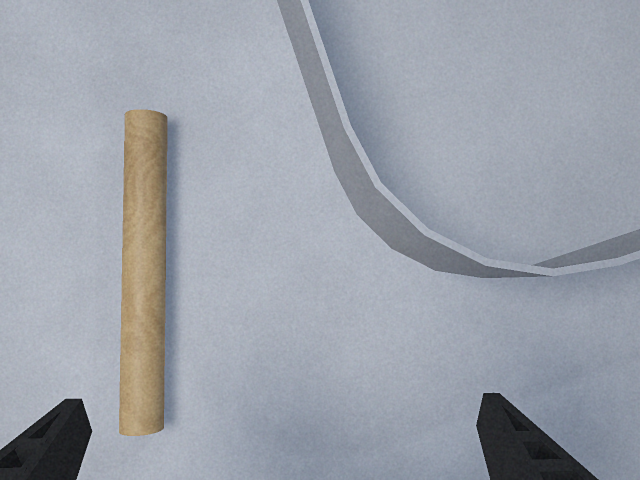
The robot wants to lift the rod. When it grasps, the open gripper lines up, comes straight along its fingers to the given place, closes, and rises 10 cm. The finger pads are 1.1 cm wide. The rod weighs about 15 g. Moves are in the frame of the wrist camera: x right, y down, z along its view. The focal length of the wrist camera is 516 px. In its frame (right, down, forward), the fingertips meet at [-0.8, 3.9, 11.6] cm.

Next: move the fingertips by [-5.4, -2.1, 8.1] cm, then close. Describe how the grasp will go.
It's held firmly, and lifts cleanly.
